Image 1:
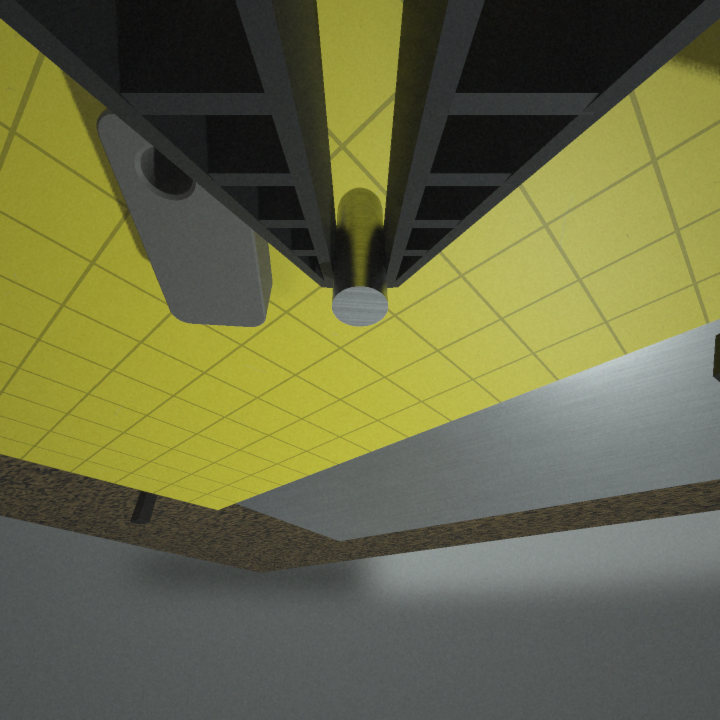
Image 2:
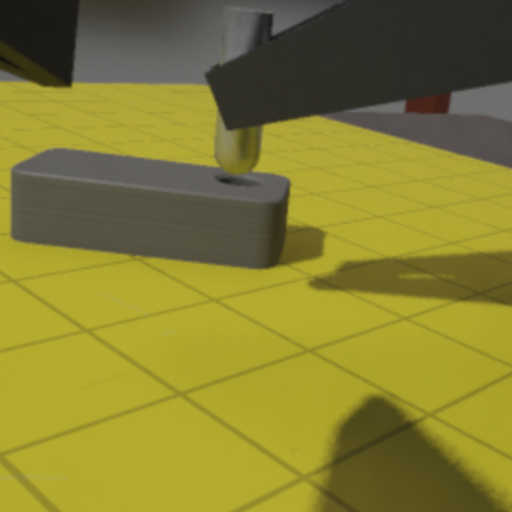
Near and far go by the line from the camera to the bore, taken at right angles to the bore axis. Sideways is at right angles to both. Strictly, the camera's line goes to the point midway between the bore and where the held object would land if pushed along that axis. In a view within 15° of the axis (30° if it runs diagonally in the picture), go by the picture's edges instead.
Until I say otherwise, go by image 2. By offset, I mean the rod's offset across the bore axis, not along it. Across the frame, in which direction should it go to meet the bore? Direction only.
right
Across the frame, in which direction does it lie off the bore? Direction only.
left
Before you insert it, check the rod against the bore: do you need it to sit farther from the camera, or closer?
Farther
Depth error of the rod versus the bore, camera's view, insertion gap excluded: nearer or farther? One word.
nearer
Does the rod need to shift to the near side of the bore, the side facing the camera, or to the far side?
far
